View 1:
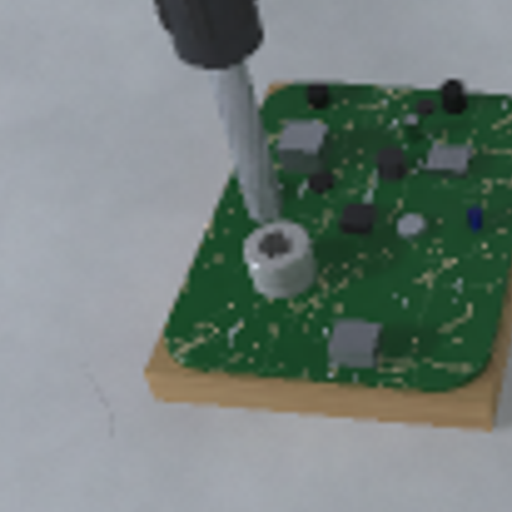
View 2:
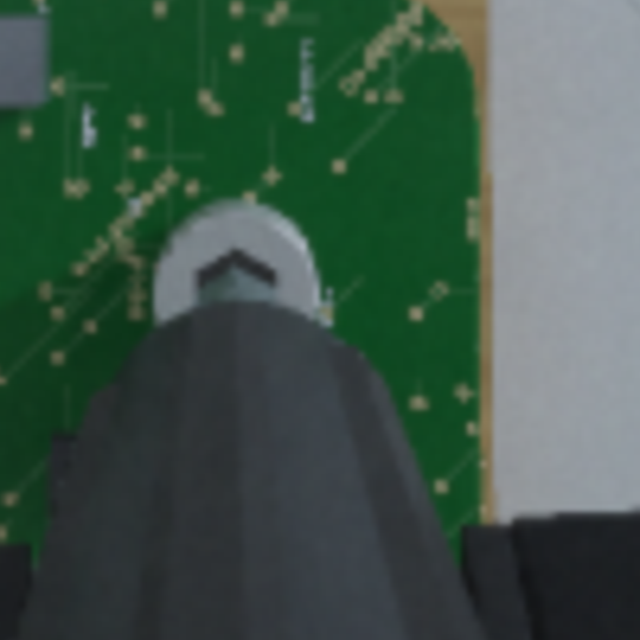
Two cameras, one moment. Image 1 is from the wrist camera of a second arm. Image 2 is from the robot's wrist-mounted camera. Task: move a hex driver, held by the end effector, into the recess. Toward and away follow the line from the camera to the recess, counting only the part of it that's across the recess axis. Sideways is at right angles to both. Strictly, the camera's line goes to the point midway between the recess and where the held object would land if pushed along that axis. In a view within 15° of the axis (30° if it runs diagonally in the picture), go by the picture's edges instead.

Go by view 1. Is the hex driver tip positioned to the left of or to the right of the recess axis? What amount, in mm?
0 mm
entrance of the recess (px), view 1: (276, 243)
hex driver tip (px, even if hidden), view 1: (267, 211)
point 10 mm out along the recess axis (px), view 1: (267, 212)
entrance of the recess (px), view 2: (236, 297)
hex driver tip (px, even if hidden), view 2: (236, 314)
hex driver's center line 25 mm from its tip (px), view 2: (238, 372)
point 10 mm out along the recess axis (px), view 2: (236, 315)
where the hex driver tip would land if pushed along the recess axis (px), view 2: (235, 294)
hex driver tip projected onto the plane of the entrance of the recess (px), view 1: (276, 244)
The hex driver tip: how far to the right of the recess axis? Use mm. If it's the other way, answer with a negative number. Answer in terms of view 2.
0
